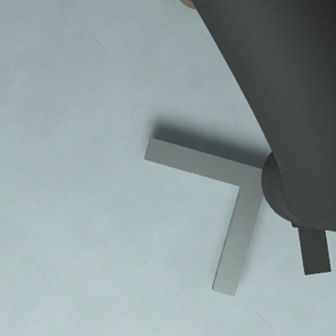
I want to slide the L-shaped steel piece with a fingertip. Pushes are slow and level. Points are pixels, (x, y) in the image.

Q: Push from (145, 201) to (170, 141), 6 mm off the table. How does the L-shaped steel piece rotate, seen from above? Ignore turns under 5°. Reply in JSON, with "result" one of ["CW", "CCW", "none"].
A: {"result": "CW"}
